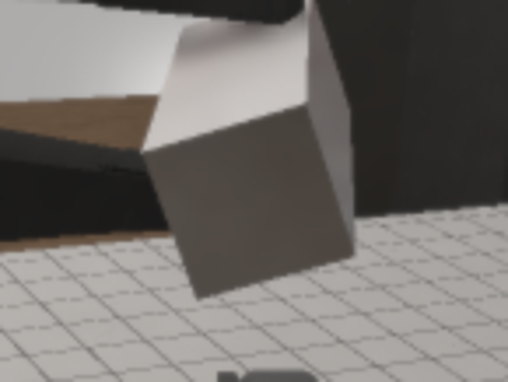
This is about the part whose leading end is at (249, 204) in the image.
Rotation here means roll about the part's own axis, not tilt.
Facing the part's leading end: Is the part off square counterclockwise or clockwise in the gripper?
counterclockwise
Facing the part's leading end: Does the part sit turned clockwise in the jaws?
no
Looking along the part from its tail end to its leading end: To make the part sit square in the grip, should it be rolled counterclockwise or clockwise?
counterclockwise
